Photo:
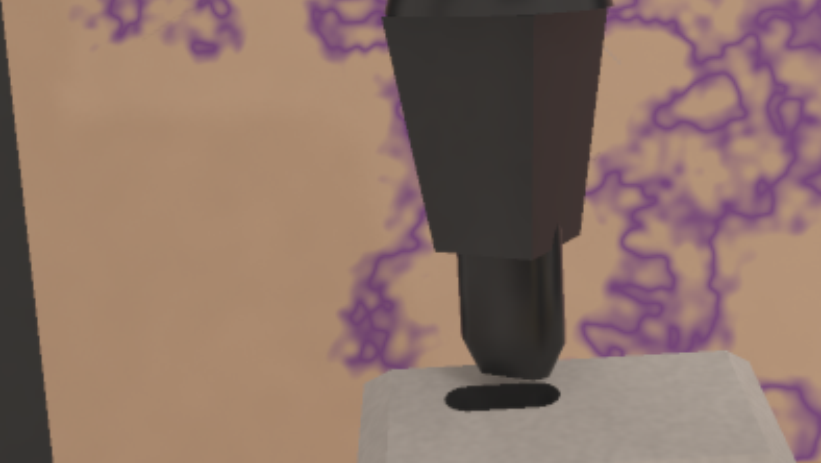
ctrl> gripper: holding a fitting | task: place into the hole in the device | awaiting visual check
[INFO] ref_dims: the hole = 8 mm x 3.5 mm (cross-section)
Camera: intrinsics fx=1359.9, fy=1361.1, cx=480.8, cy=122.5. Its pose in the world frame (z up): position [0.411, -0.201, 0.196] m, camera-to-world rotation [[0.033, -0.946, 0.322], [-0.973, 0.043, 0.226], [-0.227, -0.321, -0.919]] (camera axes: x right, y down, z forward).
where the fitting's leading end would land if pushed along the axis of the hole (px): [515, 387]
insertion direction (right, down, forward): [0.04, 0.95, 0.31]
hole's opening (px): [502, 396]
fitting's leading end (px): [514, 372]
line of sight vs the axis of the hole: 60 deg

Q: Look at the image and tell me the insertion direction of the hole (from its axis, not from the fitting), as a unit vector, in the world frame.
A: [-0.80, 0.07, -0.60]

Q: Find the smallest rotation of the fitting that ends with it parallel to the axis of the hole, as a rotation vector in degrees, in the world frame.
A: [1, -9, -2]

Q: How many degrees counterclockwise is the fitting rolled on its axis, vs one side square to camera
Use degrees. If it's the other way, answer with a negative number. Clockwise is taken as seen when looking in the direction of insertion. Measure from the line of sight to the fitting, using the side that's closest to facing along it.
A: -29
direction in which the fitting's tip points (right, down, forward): [0.05, 0.99, 0.15]
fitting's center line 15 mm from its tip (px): [504, 158]
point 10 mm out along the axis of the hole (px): [496, 263]

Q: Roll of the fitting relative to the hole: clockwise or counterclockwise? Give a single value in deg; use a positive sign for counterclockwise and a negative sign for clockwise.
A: -31

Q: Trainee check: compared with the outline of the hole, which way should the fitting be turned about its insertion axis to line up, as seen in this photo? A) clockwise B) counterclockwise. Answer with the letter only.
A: B

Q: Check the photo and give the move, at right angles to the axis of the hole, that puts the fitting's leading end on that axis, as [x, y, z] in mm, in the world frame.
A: [-0.8, 0.7, 1.1]

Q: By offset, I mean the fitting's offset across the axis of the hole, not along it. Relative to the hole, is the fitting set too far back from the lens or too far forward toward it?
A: Too far back from the lens, 1 mm.

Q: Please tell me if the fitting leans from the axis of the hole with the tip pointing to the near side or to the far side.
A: near side

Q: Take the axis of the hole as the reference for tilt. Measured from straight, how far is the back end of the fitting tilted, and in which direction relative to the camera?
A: 10°, away from the camera
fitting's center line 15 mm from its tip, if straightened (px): [506, 168]

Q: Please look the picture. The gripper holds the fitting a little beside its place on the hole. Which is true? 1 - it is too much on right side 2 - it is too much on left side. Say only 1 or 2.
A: 1

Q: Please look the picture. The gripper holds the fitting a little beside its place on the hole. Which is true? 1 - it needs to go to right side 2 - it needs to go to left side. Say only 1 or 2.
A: 2
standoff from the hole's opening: 1 mm

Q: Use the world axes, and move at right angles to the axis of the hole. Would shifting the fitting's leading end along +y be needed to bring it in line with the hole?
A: yes
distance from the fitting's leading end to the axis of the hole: 1 mm
